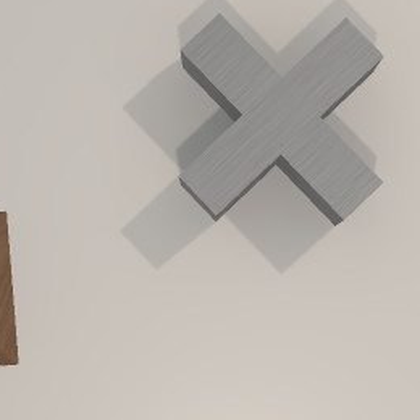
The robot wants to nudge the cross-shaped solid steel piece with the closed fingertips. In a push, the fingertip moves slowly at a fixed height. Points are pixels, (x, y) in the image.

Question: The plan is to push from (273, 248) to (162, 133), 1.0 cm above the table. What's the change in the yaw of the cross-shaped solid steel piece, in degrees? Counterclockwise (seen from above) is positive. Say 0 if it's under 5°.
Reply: -54
